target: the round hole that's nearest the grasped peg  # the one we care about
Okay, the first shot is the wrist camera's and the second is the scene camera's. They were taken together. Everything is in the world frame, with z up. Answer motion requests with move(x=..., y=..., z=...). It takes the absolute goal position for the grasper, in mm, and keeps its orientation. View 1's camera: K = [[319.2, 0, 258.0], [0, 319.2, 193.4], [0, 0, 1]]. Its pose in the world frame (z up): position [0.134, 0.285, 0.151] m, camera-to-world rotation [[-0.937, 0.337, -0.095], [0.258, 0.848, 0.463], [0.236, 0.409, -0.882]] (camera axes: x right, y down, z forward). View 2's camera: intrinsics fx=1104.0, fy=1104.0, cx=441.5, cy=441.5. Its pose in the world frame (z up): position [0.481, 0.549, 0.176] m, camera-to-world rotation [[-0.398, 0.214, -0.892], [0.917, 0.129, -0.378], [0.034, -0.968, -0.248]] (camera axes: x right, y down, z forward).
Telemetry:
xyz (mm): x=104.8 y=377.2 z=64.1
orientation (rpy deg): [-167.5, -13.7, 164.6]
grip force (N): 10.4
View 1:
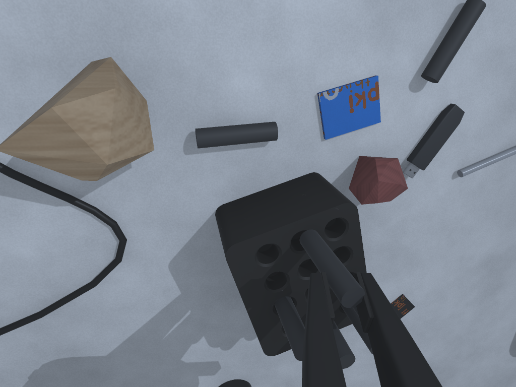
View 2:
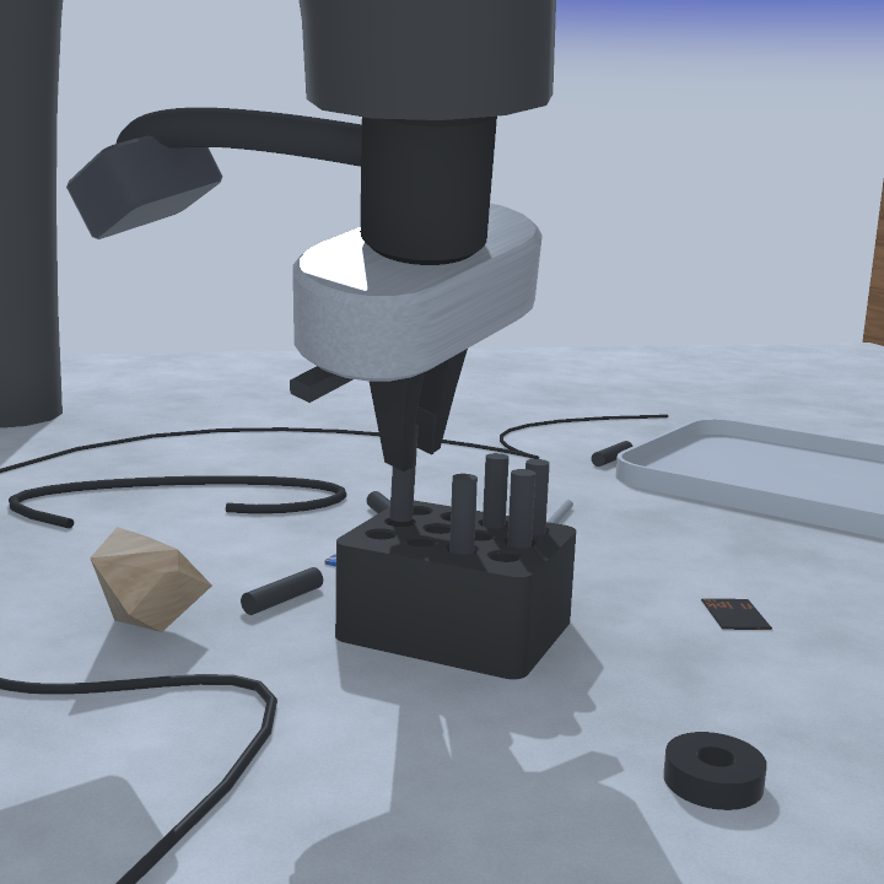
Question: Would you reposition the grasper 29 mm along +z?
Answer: move(x=104.8, y=377.2, z=93.1)

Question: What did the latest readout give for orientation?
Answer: [-167.5, -13.7, 164.6]
